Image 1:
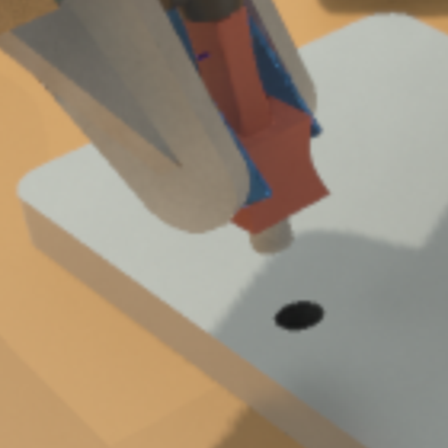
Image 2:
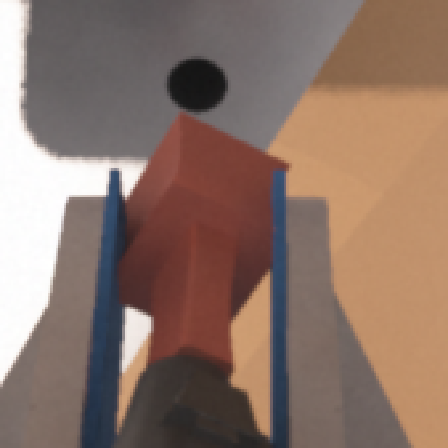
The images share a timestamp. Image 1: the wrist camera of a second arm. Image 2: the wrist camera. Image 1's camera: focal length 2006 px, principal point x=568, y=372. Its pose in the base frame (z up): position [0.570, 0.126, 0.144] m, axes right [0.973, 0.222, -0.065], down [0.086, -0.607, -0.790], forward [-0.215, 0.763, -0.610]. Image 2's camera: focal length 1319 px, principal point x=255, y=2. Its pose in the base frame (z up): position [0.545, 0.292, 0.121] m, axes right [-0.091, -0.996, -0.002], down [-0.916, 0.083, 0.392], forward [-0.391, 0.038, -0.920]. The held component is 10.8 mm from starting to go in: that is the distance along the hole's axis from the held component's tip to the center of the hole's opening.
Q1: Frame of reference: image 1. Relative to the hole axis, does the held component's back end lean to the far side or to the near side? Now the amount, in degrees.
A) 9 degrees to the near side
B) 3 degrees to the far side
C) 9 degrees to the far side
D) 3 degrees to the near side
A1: B
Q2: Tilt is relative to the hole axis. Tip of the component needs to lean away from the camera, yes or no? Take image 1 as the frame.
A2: Yes
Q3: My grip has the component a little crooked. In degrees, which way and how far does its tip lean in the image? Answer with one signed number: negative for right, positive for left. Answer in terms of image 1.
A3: -3°
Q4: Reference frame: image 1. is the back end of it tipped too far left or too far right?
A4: left
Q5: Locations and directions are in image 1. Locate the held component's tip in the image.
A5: x=272, y=243
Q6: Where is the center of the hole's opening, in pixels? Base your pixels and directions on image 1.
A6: x=299, y=315
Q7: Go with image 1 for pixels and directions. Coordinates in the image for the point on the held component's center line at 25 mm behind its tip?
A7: x=221, y=46
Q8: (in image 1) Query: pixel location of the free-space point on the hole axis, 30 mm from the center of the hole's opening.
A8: x=258, y=92
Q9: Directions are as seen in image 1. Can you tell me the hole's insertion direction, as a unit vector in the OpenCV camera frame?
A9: [0.06, 0.79, 0.61]
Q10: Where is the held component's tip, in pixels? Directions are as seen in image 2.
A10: x=204, y=151
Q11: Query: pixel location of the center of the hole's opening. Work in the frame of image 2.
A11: x=197, y=85
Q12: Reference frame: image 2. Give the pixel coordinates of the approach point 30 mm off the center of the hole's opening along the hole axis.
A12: x=180, y=265
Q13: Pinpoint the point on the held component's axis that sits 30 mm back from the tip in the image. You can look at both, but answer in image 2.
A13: x=183, y=397
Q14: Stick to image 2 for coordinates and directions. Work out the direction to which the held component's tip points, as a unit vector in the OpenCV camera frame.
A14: [0.01, -0.46, 0.89]
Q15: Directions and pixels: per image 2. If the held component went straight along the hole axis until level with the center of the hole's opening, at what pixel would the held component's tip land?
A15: x=208, y=95
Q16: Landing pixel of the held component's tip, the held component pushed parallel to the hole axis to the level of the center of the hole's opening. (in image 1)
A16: x=287, y=319
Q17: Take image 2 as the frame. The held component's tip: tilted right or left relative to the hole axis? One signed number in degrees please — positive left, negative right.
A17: 0
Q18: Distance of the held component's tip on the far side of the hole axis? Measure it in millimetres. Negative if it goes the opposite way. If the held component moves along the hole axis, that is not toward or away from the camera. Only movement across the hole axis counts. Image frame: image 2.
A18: 1.0
